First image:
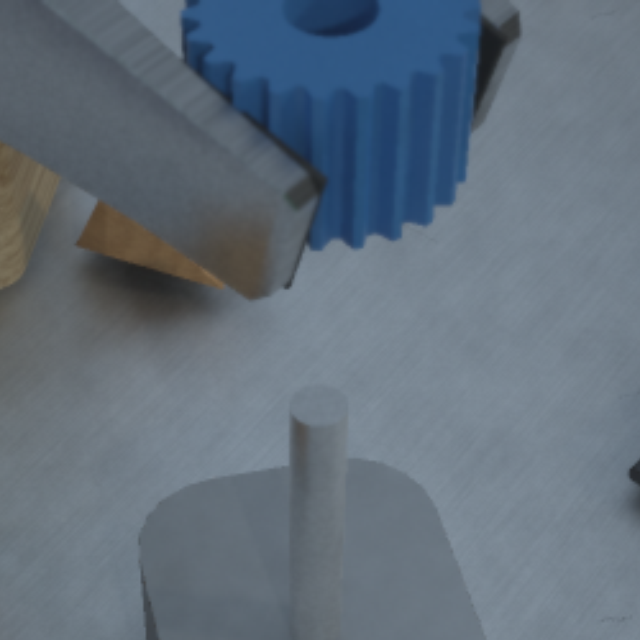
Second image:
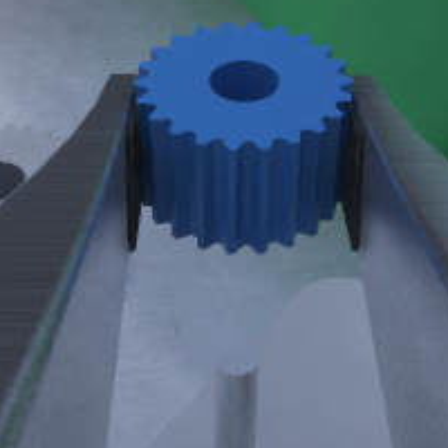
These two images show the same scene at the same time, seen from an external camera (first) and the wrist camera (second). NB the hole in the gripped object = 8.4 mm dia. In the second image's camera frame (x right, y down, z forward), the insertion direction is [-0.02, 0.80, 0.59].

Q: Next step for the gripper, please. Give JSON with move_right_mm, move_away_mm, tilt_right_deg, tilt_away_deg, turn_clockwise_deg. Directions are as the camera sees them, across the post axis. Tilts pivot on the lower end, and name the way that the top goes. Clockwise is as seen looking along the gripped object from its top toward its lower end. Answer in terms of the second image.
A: {"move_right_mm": -0.2, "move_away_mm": -0.6, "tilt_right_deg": 0, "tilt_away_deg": 0, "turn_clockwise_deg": 0}
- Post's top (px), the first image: x=319, y=405
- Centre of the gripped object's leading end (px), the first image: x=327, y=159
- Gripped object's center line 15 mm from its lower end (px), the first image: x=330, y=17
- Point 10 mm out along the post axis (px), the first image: x=320, y=335
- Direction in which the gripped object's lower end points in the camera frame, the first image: [0.01, 0.64, 0.77]
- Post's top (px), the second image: x=237, y=358
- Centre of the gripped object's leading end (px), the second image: x=242, y=182
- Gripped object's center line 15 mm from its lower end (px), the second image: x=243, y=87
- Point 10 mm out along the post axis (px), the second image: x=238, y=309
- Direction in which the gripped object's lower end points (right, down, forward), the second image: [-0.02, 0.80, 0.60]
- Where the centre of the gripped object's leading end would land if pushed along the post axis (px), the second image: x=238, y=354
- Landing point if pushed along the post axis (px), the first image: x=322, y=409
